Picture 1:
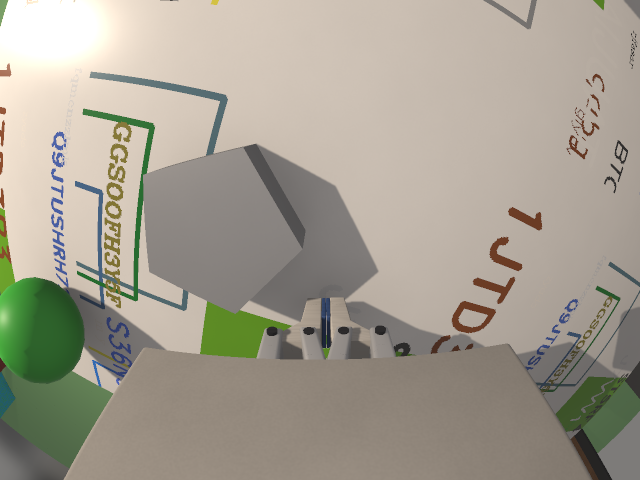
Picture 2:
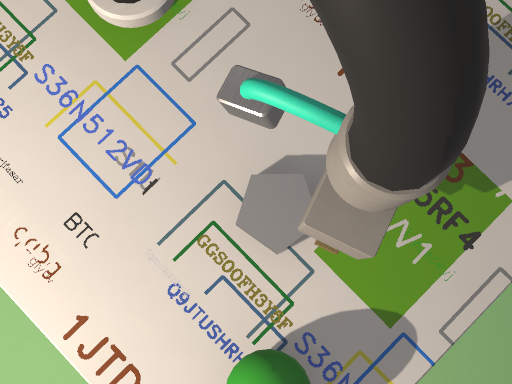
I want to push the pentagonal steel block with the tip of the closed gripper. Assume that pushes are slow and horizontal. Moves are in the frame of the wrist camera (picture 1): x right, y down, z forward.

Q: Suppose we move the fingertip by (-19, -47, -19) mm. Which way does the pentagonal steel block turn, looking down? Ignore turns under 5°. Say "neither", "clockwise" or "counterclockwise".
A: counterclockwise

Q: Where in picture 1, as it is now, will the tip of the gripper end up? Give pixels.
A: (283, 216)
